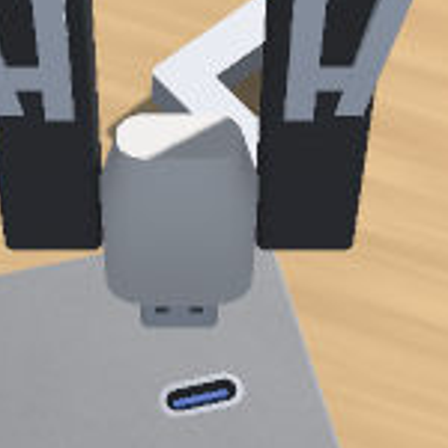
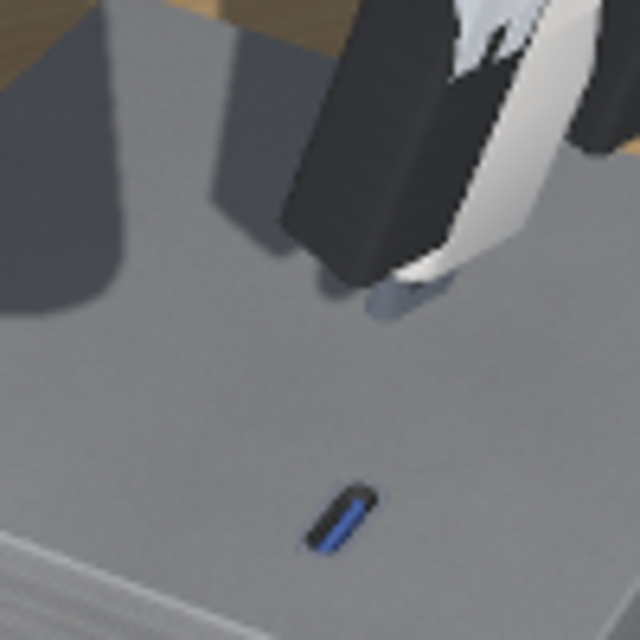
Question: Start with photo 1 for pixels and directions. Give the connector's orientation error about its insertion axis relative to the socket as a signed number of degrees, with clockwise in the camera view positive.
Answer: 16°

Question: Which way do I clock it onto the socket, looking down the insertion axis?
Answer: Counterclockwise

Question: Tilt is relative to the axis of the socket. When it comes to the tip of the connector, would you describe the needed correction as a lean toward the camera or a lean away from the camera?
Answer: Away

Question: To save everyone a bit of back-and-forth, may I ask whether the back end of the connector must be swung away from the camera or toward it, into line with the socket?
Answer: Toward

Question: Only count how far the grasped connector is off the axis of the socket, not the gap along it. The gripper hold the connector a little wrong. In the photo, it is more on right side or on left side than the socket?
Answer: Left side

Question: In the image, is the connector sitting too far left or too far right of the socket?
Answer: Left

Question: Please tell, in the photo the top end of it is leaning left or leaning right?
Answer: left

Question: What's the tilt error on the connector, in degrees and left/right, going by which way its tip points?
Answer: 6° right
